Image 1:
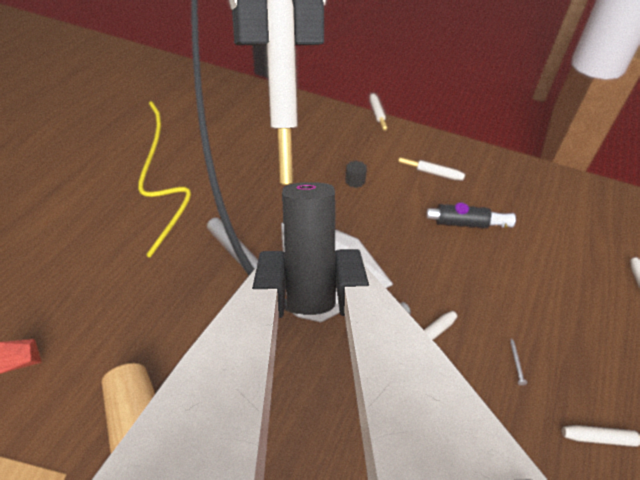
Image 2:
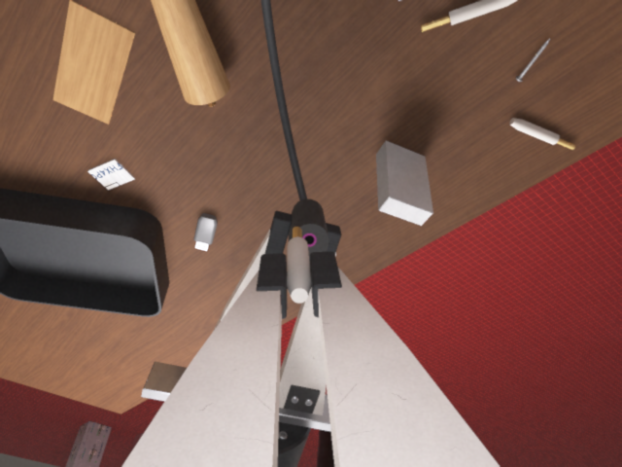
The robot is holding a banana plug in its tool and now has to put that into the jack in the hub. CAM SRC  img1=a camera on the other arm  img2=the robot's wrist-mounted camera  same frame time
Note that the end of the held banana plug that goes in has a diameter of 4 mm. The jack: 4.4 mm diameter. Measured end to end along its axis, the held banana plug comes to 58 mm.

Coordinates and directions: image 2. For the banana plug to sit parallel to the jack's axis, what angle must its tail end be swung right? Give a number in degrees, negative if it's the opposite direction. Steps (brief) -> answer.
Tip at (297, 230)
50 mm back along its center line: (299, 283)
If it were straight, that would be at (299, 283)
The difference has a component of 0.0 px left
At about 3.09 px/mm, that's 0.0 / 3.09 = 0.0 mm
Its tail end leans asin(0.0 / 50) = 0° that way
=> 0
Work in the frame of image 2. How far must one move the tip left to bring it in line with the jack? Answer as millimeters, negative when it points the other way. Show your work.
Tip at (297, 230), jack at (309, 240)
Gap along the axis ≈ 0.5 mm
Pushed straight in, it lands at (297, 230)
Its miss has a component of 11.6 px left
Scale that way ≈ 2.35 px/mm
Offset = 11.6 / 2.35 = 4.9 mm
=> -4.9
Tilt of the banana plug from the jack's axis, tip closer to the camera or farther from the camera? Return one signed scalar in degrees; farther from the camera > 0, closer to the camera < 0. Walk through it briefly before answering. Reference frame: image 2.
If it were straight, the banana plug would be seen about 20° from end-on
It's seen about 20° from end-on
Its tail end leans 20 - 20 = 0°
=> 0
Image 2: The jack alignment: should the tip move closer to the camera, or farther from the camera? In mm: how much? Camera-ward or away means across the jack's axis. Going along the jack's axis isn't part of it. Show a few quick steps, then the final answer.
Image 2: tip at (297, 230), jack at (309, 240)
Image 1: tip at (286, 183), jack at (306, 187)
Let g be the gap along the axis, d the offset away from image 2's camera, and s the offset to the right in image 2
s ≈ -4.9 mm
In image 2 it looks -4.5 mm out along the axis: 0.37 g + 0.93 d + 0.03 s = -4.5
In image 1 it looks 1.2 mm out along the axis: 0.98 g - 0.21 d + 0.07 s = 1.2
Solving: g = 0.5 mm, d = -4.9 mm
=> 4.9 mm farther
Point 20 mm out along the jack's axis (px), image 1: (304, 121)
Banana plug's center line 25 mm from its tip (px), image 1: (283, 102)
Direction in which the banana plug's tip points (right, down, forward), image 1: [0.01, 0.94, 0.34]
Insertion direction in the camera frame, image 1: [0.01, 0.94, 0.34]
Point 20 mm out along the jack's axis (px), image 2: (311, 258)
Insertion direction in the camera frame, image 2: [-0.05, -0.36, 0.93]
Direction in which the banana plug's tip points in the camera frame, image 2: [-0.05, -0.36, 0.93]
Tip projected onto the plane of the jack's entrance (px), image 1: (286, 185)
